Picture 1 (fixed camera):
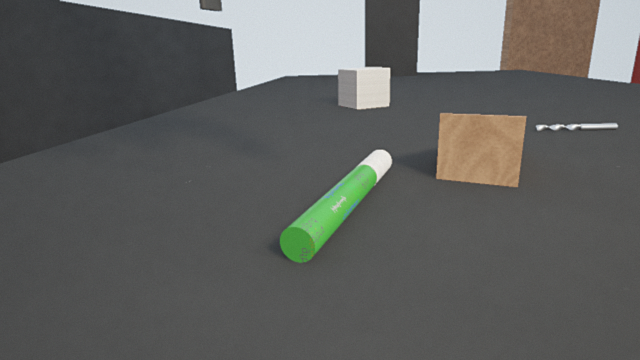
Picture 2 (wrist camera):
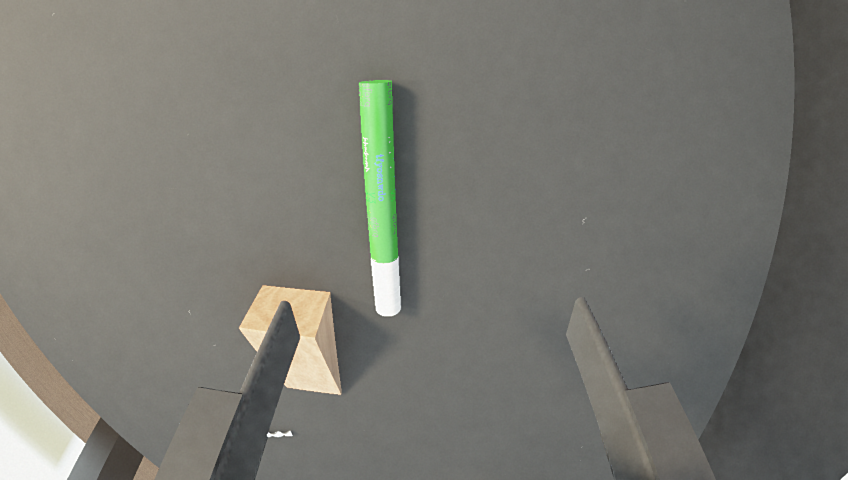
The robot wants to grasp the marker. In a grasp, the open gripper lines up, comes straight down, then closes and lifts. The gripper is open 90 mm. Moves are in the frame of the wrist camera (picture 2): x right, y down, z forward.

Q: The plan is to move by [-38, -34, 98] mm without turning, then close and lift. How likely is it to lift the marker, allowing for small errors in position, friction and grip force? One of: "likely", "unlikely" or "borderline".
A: likely
